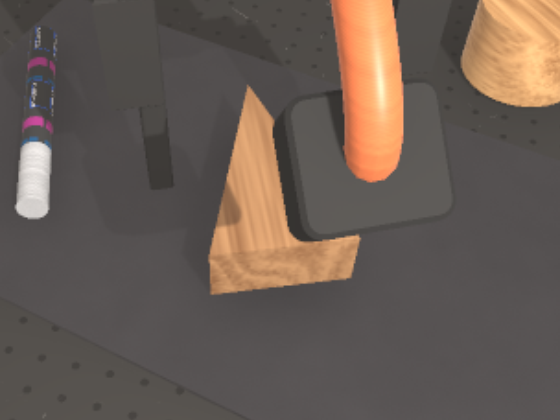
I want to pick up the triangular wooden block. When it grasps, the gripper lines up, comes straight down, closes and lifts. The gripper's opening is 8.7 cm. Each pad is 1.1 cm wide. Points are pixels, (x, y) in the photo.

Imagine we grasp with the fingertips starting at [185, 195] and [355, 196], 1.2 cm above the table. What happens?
It's held firmly, and lifts cleanly.
